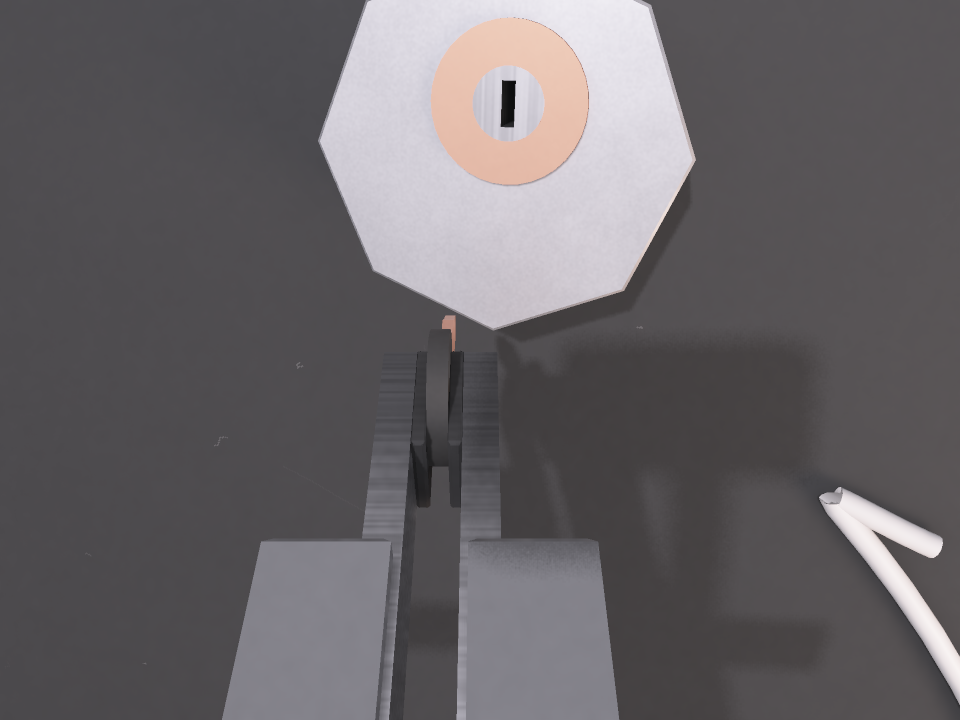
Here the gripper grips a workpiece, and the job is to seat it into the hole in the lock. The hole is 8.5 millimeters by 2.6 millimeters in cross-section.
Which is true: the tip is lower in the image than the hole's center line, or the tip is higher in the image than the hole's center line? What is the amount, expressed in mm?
lower, 40.0 mm
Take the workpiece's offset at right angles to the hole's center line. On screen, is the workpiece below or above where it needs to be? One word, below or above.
below
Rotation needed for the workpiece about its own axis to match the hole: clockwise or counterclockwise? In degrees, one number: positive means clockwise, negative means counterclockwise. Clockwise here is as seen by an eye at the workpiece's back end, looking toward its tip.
1.8
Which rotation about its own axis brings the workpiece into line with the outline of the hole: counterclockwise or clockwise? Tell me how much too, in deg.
clockwise, 1.8°
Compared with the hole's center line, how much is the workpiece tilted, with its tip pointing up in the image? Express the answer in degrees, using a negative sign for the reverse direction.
-3.3
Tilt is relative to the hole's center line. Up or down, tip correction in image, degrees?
Up 3.3°
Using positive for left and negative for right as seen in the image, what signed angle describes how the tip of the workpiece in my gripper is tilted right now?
11.0°
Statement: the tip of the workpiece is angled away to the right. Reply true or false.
false
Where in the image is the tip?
(450, 321)
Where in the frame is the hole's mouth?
(508, 104)
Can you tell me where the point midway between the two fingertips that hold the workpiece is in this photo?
(442, 384)
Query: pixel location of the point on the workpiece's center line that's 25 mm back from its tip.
(445, 360)
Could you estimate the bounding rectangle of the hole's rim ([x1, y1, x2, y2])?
[500, 80, 515, 127]
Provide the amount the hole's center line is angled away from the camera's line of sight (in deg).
9.8°
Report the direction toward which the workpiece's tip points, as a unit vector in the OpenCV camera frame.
[0.00, -0.31, 0.95]
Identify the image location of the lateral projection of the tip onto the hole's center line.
(497, 108)
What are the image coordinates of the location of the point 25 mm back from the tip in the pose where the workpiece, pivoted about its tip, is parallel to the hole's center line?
(417, 368)
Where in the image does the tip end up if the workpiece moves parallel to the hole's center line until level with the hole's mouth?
(463, 303)
